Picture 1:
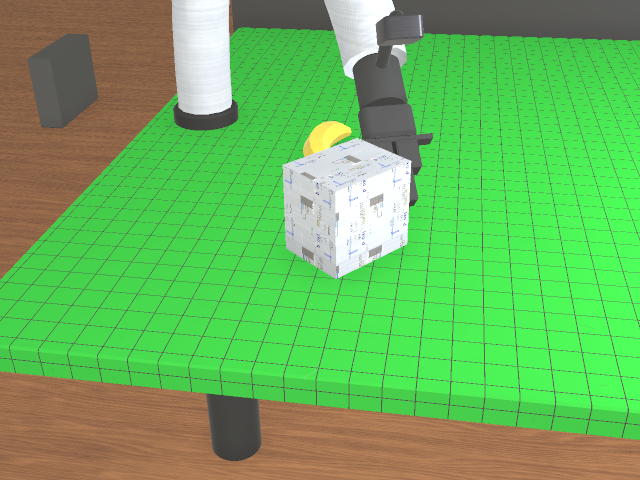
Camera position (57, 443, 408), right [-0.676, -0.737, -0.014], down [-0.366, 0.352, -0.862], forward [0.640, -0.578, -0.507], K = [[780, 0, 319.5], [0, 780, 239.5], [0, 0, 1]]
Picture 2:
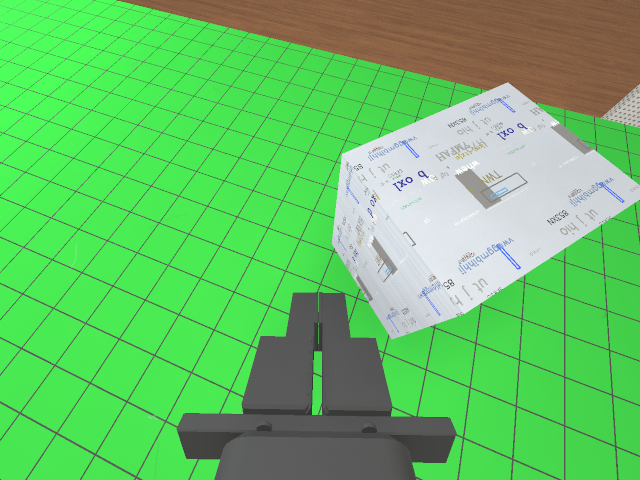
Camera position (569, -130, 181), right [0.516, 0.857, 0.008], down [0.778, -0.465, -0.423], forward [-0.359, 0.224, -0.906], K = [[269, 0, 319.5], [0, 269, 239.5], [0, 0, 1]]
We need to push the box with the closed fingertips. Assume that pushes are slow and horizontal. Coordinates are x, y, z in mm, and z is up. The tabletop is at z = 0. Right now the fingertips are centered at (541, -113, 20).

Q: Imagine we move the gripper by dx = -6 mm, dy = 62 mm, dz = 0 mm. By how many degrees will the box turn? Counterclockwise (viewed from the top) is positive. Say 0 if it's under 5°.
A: -7

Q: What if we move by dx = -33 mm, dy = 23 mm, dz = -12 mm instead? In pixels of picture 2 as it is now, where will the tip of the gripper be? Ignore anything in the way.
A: (322, 250)

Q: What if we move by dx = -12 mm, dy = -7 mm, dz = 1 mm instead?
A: (298, 294)

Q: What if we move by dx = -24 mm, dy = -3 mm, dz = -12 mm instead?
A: (295, 280)
